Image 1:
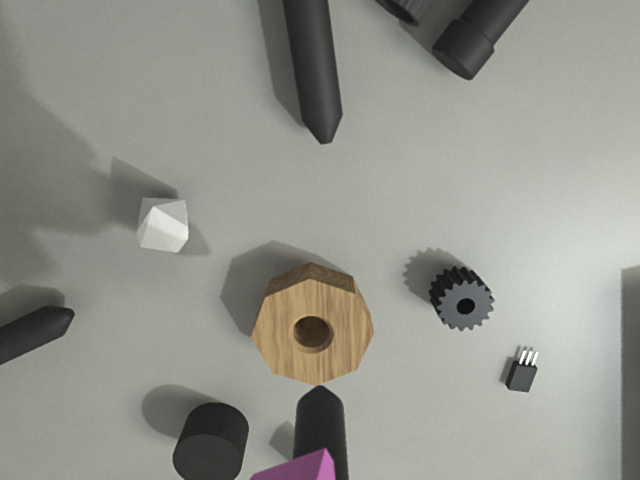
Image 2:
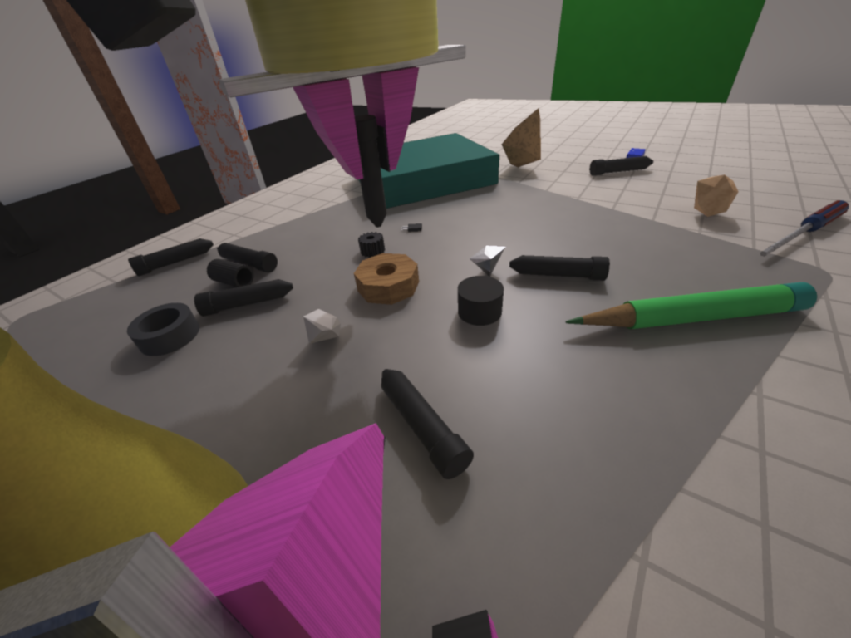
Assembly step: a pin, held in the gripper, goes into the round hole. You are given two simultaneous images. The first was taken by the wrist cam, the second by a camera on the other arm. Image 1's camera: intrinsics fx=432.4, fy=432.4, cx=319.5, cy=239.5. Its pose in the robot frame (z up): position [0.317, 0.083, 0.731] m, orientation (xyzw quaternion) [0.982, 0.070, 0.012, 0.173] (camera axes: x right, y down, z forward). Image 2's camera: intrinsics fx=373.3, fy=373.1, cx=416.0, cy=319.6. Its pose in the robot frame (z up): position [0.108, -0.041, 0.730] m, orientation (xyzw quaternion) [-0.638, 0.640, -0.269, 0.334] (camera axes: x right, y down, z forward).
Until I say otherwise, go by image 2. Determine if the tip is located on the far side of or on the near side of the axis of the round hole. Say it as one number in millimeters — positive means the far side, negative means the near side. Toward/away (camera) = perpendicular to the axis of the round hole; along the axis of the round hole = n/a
3
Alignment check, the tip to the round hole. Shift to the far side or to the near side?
near side
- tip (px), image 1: (320, 390)
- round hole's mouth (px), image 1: (311, 334)
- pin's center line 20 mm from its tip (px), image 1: (320, 444)
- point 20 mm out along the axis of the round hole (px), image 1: (309, 369)
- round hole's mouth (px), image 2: (385, 269)
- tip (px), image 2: (378, 226)
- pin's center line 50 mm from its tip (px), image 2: (365, 142)
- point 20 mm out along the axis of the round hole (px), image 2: (381, 242)
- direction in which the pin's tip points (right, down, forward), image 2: [0.08, 0.77, 0.63]
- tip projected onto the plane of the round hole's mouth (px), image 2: (384, 266)
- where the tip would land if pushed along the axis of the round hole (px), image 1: (320, 333)
